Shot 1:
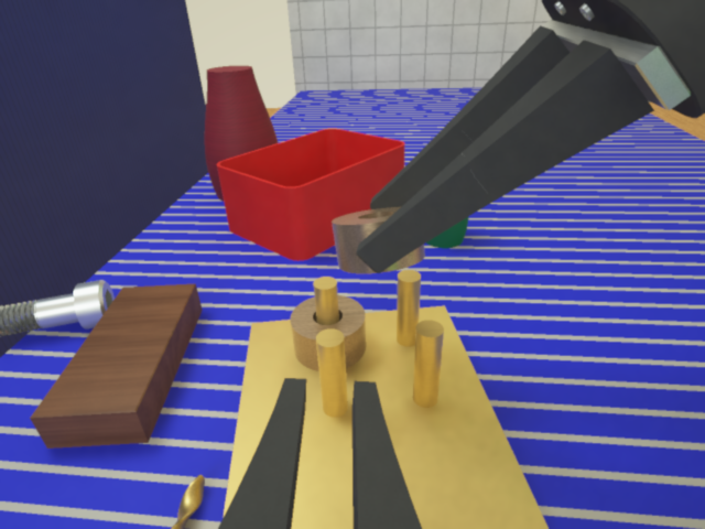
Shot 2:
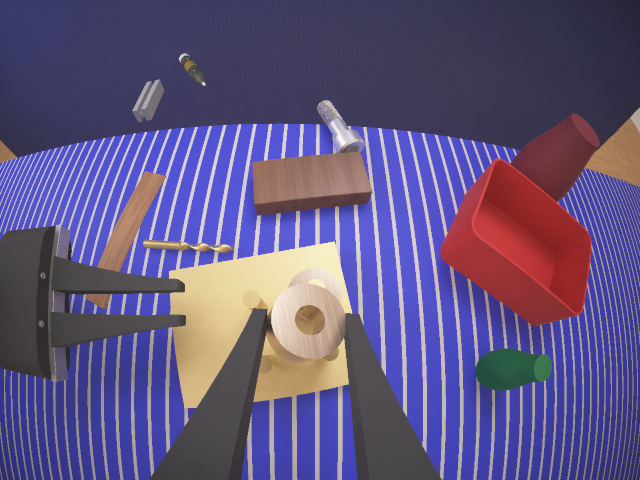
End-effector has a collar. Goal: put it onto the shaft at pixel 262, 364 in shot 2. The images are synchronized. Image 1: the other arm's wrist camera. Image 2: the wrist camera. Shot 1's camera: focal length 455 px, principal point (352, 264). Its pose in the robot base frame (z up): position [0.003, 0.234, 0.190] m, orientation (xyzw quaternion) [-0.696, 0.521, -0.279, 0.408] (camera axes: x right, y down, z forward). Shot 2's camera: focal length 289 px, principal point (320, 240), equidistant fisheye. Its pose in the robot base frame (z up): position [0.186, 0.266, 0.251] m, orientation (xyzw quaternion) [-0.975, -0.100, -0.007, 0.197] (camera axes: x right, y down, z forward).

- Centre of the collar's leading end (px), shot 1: (381, 260)
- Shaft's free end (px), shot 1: (429, 328)
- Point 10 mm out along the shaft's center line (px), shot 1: (431, 310)
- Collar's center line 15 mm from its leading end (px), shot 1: (377, 229)
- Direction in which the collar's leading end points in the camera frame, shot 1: [0.14, 0.96, 0.25]
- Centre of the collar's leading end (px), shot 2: (299, 328)
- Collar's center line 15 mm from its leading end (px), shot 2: (306, 322)
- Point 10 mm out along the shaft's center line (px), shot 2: (260, 364)
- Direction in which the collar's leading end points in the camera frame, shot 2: [-0.31, 0.49, 0.82]
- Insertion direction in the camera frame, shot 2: [-0.05, 0.38, 0.92]
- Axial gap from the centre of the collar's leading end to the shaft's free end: 19.6 mm
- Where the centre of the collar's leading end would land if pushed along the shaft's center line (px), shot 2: (300, 331)
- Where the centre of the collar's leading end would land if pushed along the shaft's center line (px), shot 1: (381, 295)
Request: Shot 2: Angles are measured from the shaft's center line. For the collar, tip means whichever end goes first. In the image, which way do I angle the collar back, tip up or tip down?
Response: Tip up
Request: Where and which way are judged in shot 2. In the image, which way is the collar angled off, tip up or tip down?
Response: Tip down
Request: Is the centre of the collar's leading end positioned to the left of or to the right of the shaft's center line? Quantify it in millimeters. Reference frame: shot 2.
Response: Right, 23.7 mm
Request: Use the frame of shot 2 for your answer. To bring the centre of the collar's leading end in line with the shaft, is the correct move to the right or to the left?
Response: Left
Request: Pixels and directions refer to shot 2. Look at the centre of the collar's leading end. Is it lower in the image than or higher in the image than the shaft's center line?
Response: Higher
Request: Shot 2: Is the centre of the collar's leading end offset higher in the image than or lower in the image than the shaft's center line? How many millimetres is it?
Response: Higher, 22.3 mm
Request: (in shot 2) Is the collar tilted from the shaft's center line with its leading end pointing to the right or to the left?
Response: Left
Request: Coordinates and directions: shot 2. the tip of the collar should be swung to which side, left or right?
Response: right
